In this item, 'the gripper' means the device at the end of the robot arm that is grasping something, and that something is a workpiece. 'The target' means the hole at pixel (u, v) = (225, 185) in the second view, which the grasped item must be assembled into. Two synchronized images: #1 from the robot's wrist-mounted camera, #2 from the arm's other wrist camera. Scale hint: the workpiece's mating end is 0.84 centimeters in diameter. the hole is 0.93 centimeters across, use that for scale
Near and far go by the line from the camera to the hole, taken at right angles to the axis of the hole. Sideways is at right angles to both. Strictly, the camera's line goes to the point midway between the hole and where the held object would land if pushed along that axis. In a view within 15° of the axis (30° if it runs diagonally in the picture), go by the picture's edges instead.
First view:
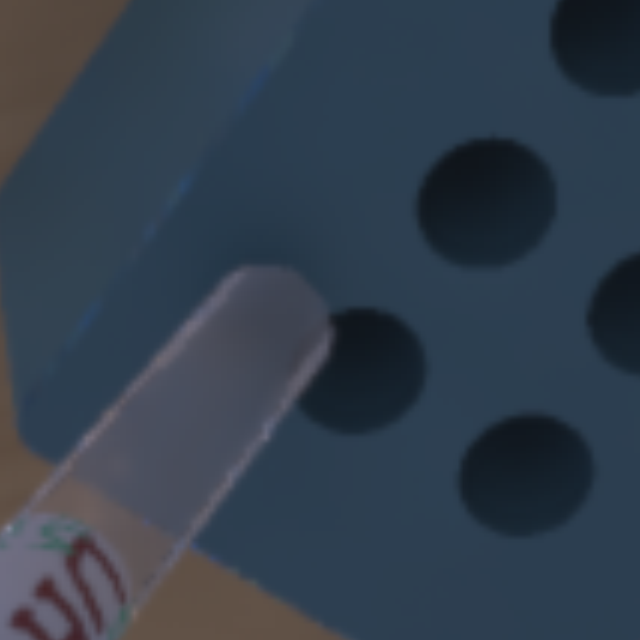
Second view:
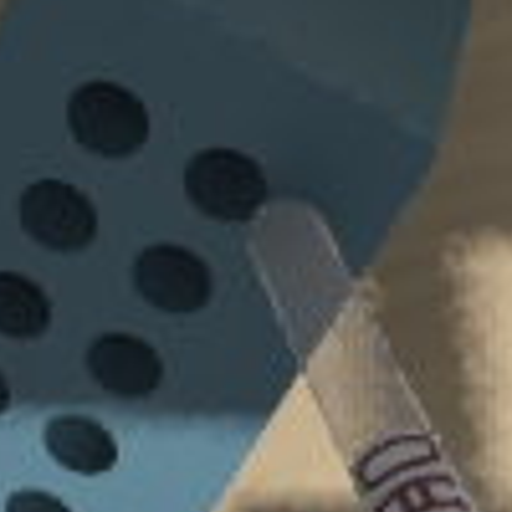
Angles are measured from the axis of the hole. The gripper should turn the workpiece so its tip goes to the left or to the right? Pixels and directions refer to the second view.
So the tip goes to the right.
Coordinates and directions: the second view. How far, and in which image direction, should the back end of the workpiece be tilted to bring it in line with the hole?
22° to the left
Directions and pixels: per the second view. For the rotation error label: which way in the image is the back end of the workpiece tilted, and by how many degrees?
Right, 22°
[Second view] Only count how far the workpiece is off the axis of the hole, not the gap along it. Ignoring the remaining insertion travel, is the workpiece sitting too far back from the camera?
Yes.
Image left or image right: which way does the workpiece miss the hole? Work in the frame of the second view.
Image right
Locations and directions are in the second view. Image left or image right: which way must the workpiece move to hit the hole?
Image left
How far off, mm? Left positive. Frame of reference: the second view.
-7 mm
